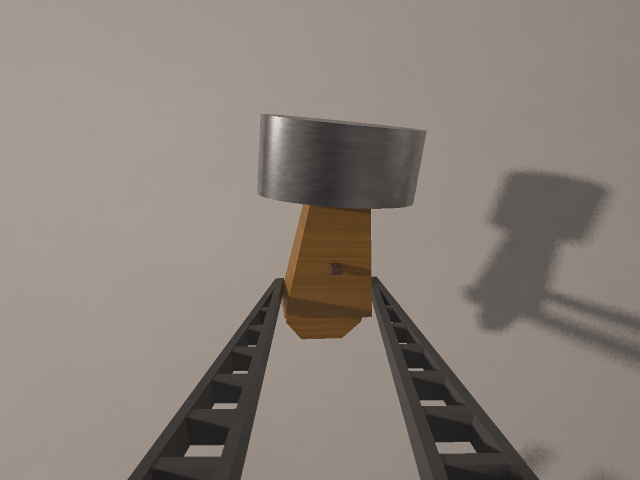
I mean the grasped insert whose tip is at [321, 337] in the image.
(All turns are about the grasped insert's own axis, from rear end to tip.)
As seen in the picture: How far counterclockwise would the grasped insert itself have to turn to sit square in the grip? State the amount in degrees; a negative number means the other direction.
-11
